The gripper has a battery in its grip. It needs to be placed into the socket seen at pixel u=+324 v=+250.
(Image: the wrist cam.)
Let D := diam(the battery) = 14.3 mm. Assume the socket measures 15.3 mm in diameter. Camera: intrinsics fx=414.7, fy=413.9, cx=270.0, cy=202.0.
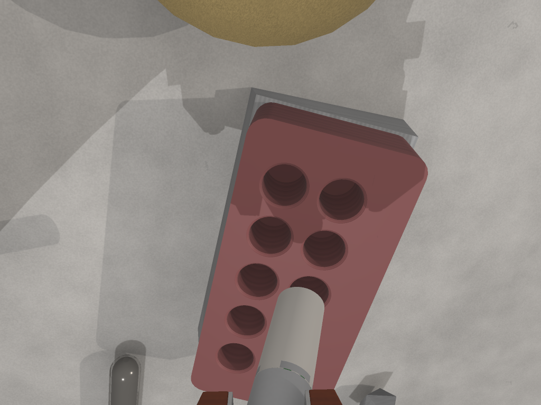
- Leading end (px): x=300, y=303
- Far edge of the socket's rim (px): x=324, y=268
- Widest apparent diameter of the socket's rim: 43 px
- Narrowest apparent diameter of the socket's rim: 36 px
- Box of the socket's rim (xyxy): [303, 232, 345, 268]
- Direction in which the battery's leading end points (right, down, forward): [0.22, -0.51, 0.83]
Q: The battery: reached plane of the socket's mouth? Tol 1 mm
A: No
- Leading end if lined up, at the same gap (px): x=329, y=299
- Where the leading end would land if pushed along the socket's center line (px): x=300, y=254
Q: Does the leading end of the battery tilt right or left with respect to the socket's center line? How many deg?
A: Right, 9.4 degrees
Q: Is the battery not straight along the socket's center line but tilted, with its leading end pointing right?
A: Yes
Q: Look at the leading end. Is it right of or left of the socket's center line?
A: Left
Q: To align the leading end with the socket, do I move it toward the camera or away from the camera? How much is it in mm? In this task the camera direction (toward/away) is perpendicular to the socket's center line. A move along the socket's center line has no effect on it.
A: Toward, 1 mm
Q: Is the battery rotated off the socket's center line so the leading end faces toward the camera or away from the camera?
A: Toward
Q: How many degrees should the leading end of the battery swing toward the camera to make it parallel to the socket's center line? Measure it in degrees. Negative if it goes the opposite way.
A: -6.3
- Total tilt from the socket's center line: 11.3 degrees
